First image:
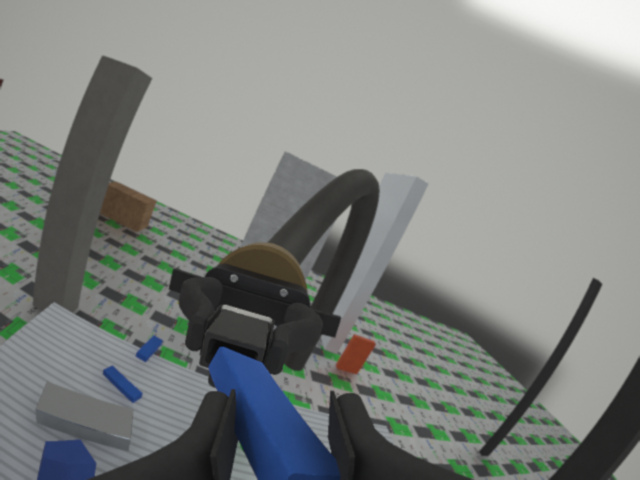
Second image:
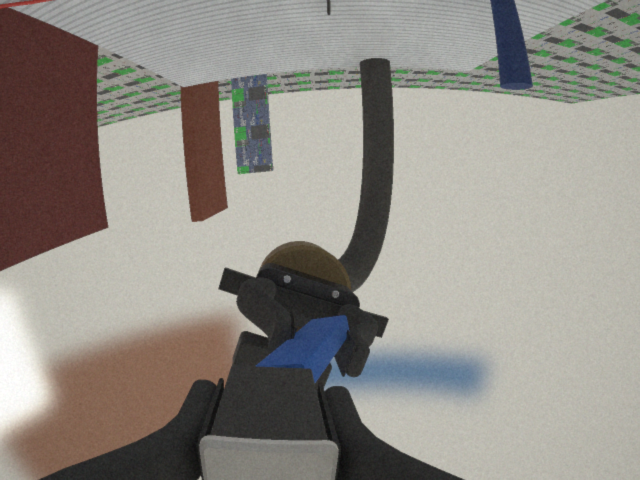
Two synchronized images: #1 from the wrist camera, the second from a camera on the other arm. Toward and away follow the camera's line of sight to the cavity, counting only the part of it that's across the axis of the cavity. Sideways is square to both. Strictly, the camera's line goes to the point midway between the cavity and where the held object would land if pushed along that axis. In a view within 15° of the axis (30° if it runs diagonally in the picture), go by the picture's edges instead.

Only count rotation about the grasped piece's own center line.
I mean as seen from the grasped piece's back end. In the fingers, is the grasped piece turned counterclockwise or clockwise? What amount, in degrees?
Clockwise, 33 degrees
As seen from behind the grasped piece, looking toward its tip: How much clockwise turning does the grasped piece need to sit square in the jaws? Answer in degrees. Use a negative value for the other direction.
-33
